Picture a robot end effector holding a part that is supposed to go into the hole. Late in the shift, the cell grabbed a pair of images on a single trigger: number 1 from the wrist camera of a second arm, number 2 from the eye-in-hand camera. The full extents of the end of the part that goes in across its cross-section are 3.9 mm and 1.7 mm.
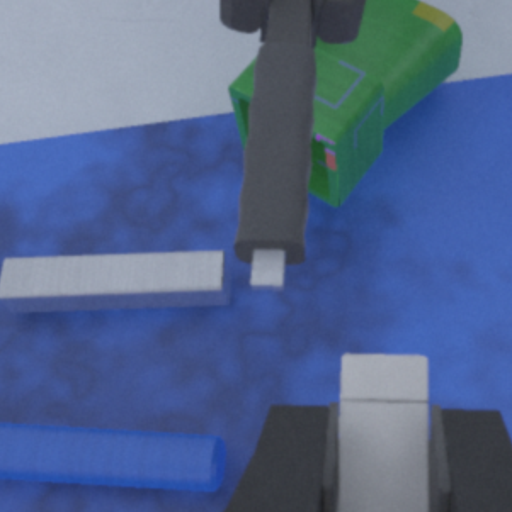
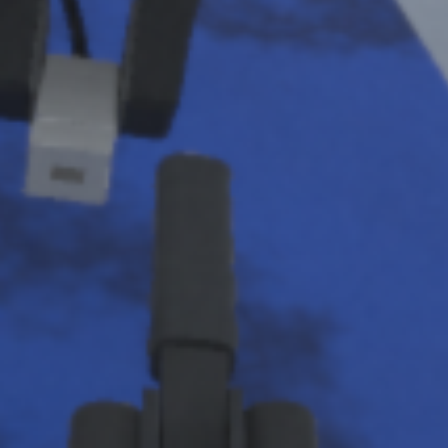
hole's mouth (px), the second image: (67, 174)
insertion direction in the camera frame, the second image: [0.00, -0.58, 0.81]
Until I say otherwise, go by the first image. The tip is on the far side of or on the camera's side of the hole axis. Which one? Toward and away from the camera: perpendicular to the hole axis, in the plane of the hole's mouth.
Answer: camera's side
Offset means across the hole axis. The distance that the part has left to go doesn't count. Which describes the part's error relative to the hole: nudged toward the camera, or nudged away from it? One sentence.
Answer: It's nudged toward the camera.
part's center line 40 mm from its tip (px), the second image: (192, 384)
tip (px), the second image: (192, 158)
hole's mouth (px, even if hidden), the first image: (384, 364)
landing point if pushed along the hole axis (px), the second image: (192, 129)
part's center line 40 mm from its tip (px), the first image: (288, 43)
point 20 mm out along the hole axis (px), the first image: (385, 230)
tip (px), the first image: (266, 287)
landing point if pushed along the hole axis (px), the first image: (262, 337)
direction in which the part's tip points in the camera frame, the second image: [0.00, -0.58, 0.81]
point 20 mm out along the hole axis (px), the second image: (53, 269)
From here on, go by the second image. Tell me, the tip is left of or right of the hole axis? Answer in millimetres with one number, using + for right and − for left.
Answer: 16
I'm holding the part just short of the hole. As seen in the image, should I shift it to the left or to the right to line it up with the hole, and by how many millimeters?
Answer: To the left, 16 mm
